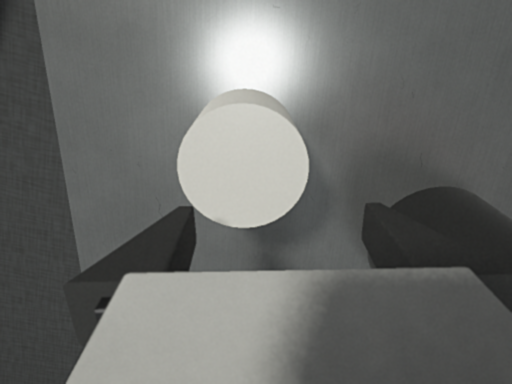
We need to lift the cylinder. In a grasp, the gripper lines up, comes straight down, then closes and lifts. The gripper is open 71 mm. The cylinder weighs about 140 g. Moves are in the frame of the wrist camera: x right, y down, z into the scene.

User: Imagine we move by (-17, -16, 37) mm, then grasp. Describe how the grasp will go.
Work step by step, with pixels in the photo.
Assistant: Open fingertips: (175, 187) and (309, 185)
Their height above the table: 34 mm
Way in: clear.
The fingers overlap it by 19 mm from their tips.
Width at the pads: 57 mm
Once gripped, the pads press on it about 15° from head-on.
Weight: about 140 g
Center of mass: (244, 153), 16 mm horizontally from the middle of where it's gripped
The pads can hold that.
Answer: It's held firmly, and lifts cleanly.

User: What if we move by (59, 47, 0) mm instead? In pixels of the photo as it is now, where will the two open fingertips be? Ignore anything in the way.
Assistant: (334, 334) and (501, 331)

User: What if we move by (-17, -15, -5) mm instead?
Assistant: (152, 187) and (326, 184)
